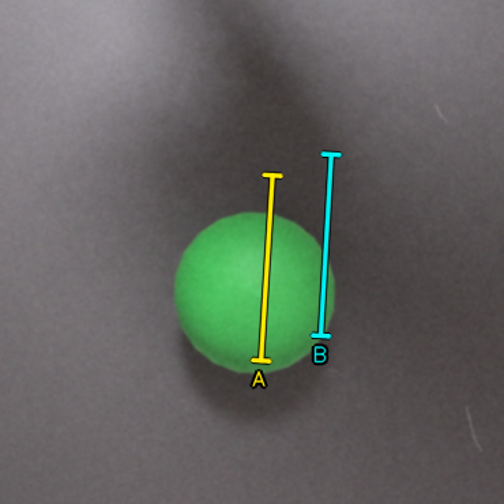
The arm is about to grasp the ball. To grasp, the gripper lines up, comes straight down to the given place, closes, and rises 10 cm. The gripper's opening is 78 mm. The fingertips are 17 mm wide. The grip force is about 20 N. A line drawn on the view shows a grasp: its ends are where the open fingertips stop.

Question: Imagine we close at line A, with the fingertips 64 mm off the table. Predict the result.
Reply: It slips out of the fingers as they lift.
